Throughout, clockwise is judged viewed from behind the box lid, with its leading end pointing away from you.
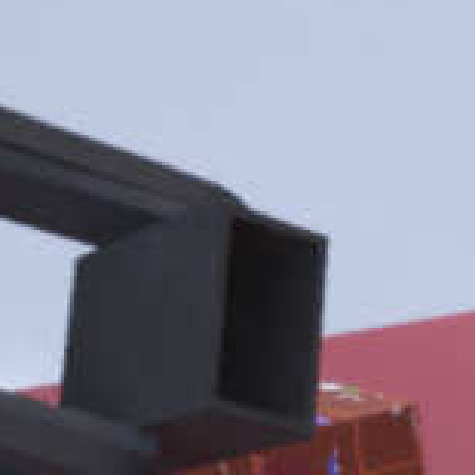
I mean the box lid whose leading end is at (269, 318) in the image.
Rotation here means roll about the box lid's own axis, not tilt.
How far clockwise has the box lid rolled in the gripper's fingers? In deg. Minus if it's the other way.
16

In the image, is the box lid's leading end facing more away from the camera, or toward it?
toward
